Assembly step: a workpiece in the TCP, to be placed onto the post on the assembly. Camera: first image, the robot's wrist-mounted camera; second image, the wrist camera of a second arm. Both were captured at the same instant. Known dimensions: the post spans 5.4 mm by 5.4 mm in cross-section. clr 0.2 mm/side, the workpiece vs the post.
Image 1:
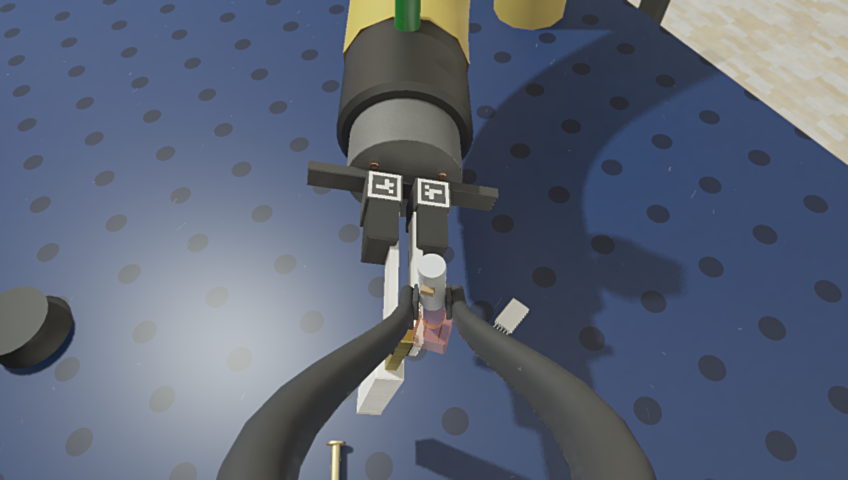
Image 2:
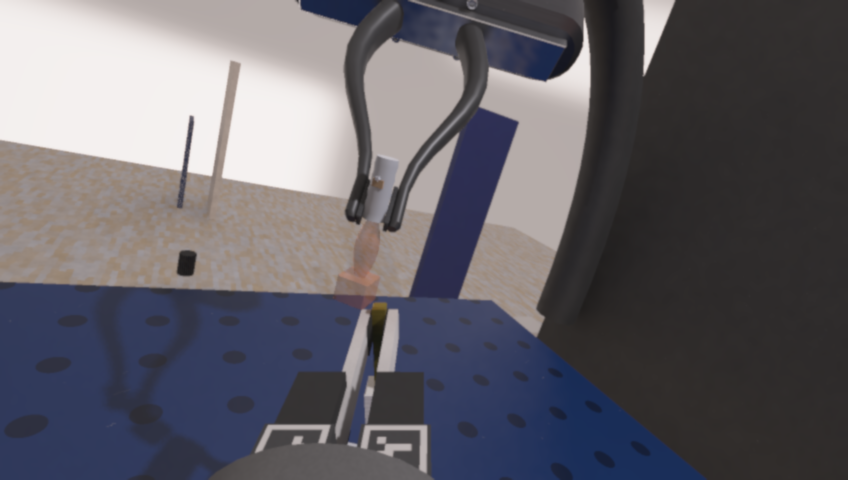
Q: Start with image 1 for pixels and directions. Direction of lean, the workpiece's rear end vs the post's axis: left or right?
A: left

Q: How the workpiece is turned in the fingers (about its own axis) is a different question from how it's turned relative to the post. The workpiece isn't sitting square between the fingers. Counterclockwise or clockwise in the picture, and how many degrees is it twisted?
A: Clockwise, 16°

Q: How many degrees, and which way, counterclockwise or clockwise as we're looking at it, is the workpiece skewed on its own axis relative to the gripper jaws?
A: 16 degrees clockwise

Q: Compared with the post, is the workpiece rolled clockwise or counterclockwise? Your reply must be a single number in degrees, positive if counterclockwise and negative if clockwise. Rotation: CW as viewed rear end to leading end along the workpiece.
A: -16

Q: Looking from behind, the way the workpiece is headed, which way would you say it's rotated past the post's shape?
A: Clockwise.

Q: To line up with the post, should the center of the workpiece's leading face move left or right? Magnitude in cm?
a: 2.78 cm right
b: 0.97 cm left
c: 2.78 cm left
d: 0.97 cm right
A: b
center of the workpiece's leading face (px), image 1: (432, 334)
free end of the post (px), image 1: (407, 335)
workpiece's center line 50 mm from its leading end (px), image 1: (431, 276)
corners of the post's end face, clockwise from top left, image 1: (401, 329), (412, 330), (412, 341), (401, 340)
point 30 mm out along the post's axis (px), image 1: (425, 303)
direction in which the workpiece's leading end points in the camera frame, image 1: [0.02, 0.52, 0.85]
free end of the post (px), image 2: (379, 304)
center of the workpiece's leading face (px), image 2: (354, 299)
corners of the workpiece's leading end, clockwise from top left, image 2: (331, 299), (347, 288), (375, 299), (362, 311)
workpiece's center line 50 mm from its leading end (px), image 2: (383, 176)
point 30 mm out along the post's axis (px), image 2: (376, 231)
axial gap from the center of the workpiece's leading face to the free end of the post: 0.24 cm
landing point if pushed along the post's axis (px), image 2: (354, 304)
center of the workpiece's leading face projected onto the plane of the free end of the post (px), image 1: (431, 337)
